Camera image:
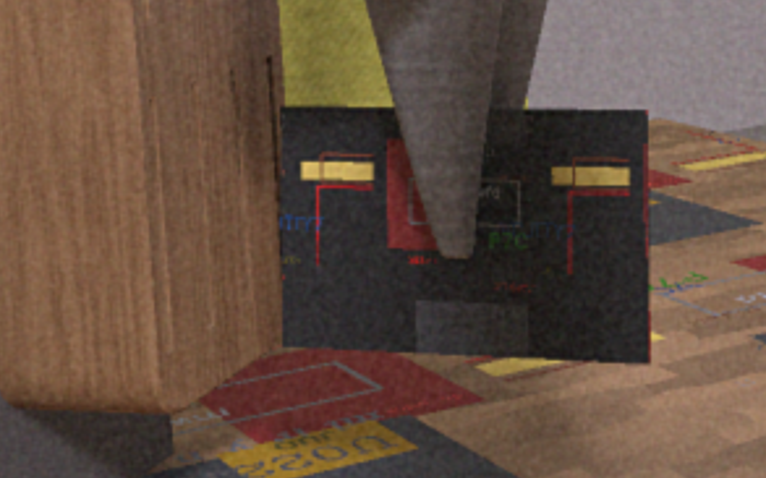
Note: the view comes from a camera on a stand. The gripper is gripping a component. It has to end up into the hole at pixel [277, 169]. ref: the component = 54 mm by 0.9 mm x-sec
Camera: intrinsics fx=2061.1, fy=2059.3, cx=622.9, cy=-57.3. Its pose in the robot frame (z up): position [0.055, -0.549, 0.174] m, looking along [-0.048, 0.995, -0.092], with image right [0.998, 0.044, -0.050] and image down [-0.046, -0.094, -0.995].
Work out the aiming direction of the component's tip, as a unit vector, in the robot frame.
[-0.97, 0.25, 0.01]
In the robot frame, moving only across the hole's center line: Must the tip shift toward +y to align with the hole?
yes
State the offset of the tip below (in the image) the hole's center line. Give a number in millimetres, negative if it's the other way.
13.2
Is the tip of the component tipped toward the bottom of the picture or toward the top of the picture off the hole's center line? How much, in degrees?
0.9° up
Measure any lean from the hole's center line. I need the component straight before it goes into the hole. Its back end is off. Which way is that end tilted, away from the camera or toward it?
Toward the camera.
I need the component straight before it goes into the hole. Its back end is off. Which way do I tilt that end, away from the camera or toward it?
Away from the camera.
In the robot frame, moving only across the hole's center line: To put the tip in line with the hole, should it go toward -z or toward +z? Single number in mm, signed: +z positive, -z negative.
4.7
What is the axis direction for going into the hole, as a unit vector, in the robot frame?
[-0.98, 0.22, 0.00]
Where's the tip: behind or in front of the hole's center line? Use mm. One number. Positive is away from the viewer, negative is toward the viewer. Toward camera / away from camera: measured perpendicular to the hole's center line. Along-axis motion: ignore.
-37.0
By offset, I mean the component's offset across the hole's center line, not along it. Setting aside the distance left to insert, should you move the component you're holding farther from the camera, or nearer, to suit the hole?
Farther
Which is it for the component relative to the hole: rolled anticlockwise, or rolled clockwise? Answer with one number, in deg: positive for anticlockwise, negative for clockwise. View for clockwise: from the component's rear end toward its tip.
-6.2
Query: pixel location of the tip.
[281, 226]
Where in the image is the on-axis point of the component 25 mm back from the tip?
[384, 229]
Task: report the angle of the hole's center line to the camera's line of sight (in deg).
65.3
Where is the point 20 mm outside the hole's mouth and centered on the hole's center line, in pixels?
[353, 169]
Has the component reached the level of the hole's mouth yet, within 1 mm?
no
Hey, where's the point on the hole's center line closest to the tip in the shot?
[347, 169]
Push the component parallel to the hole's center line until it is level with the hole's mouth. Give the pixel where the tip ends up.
[206, 225]
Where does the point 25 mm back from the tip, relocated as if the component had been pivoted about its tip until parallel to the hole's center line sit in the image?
[385, 227]
